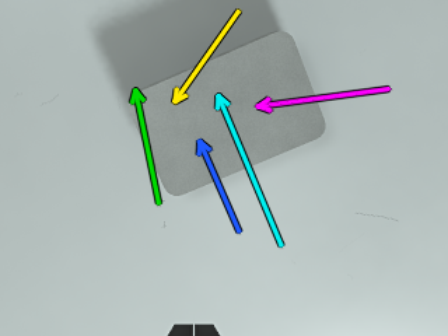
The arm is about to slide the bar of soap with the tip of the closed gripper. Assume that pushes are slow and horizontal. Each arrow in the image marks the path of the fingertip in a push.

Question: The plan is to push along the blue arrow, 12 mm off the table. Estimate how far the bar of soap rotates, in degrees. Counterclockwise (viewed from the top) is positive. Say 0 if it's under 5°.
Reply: -24

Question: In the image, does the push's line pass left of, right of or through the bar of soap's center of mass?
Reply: Left of it

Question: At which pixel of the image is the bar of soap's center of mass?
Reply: (225, 112)

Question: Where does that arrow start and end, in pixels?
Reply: From (239, 231) to (199, 141)
